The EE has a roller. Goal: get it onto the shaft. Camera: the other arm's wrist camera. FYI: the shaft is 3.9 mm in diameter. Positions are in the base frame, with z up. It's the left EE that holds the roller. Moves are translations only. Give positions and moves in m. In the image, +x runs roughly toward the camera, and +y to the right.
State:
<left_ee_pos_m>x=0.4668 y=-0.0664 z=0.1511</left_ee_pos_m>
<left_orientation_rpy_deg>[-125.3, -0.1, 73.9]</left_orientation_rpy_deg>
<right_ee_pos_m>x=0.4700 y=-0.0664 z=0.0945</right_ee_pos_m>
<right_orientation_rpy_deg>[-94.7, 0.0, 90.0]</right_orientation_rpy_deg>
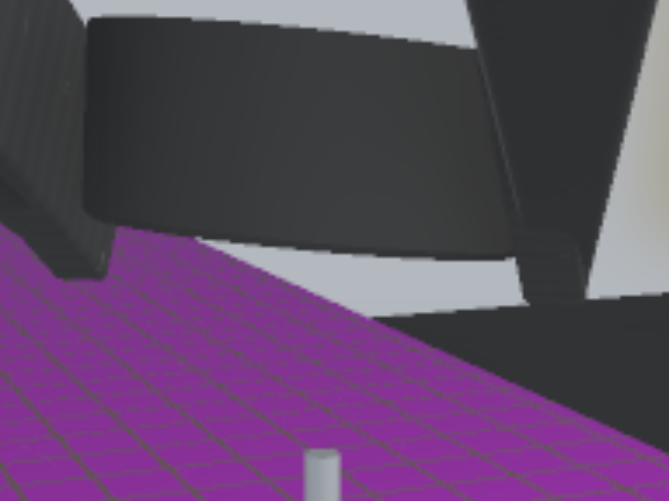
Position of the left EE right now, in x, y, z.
x=0.4668 y=-0.0664 z=0.1511

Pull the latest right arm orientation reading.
[-94.7, 0.0, 90.0]
